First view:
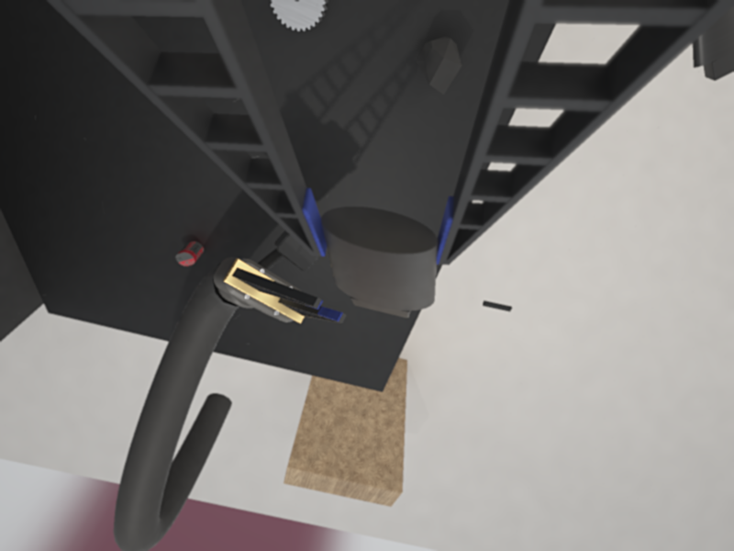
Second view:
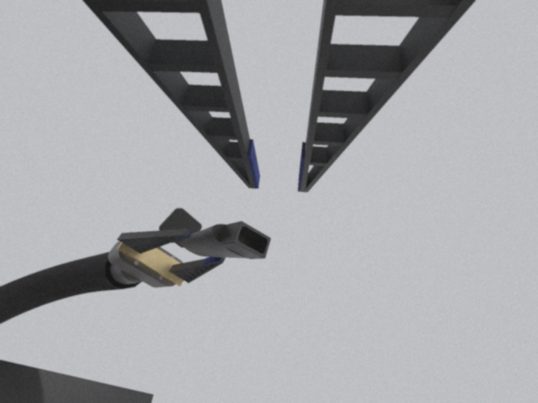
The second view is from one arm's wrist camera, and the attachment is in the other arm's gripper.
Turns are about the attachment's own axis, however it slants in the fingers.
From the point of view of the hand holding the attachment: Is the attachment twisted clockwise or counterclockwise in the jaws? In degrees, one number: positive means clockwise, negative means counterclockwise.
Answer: +9
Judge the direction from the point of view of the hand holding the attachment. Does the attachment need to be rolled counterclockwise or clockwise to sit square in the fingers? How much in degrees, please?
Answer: counterclockwise, 9 deg
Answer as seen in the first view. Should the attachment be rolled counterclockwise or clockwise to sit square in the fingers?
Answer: counterclockwise
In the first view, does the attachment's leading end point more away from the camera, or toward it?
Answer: away
